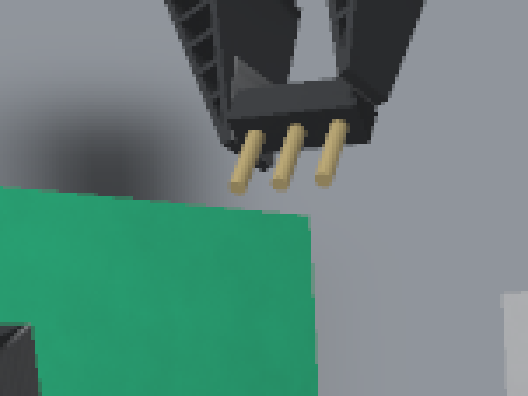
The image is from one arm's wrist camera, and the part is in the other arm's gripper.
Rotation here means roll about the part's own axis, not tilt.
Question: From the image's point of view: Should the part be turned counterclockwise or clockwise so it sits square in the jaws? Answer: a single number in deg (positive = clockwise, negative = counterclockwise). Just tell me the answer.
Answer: -23

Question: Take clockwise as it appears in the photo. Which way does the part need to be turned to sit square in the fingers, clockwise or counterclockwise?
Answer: Counterclockwise

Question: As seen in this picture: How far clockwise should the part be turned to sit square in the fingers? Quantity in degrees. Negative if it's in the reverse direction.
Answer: -23
